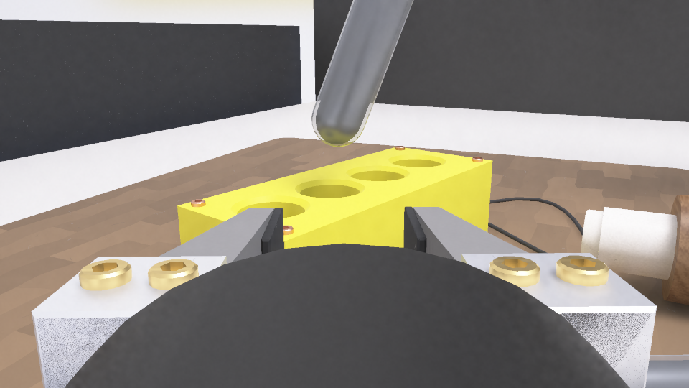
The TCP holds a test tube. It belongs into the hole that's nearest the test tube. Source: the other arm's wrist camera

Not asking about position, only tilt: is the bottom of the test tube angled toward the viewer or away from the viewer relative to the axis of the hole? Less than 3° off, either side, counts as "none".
Toward

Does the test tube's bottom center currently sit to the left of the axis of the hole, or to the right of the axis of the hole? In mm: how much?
Left, 0.1 mm

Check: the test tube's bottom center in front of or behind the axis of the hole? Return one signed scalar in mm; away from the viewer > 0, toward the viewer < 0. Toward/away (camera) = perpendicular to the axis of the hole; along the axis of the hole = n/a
-5.5

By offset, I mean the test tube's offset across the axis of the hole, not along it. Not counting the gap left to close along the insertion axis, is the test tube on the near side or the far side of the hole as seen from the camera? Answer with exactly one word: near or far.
near

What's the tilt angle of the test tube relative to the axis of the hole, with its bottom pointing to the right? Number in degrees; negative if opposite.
-21.4

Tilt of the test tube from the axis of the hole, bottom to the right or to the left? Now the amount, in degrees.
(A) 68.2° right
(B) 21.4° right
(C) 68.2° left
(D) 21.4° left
D
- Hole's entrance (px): (330, 188)
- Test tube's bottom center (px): (329, 144)
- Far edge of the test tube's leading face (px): (329, 143)
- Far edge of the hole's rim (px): (329, 180)
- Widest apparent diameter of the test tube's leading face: 11 px
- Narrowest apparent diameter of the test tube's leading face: 1 px
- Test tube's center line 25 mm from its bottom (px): (352, 83)
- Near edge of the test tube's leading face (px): (329, 145)
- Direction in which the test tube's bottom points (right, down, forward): [-0.36, 0.92, 0.17]
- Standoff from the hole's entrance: 19.2 mm
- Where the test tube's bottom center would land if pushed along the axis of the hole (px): (329, 191)
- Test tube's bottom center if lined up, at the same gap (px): (329, 141)
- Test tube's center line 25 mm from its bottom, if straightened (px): (328, 79)
